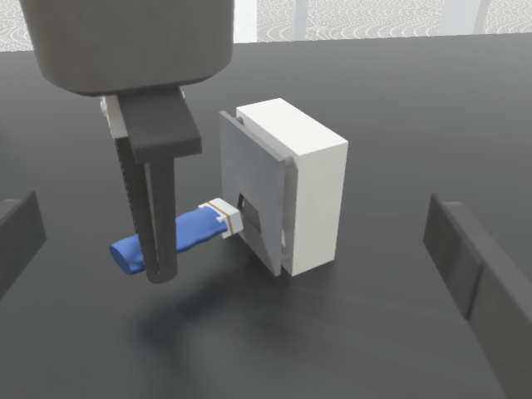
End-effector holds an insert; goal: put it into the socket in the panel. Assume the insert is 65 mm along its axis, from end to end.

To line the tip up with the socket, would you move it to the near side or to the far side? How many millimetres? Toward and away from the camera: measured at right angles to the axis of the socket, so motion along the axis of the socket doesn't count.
near side, 6 mm

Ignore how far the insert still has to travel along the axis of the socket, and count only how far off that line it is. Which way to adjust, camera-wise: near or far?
Near.

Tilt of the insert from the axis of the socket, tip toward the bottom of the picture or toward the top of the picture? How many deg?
up, 6°

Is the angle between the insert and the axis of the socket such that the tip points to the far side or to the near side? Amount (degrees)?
far side, 9°

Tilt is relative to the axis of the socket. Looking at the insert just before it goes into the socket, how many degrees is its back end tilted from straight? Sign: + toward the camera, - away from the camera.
+9°
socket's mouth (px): (248, 211)
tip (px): (229, 211)
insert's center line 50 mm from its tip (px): (148, 247)
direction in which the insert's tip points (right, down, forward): [0.76, -0.34, 0.56]
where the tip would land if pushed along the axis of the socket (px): (243, 207)
